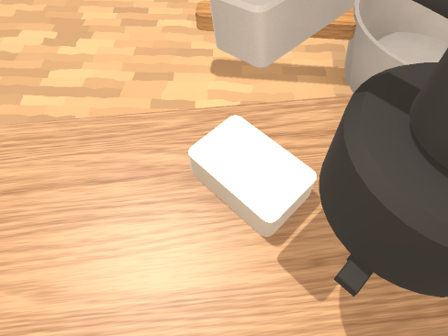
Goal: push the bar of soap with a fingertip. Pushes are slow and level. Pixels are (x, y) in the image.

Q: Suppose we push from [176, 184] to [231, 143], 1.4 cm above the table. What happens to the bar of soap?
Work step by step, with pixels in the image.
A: In the image, it goes mostly right.
The center of mass is at [250, 172].
The push's line passes above the center of mass.
Pushing right, above the center of mass, turns it clockwise.
Answer: It slides, and turns clockwise by about 35° (seen from above).
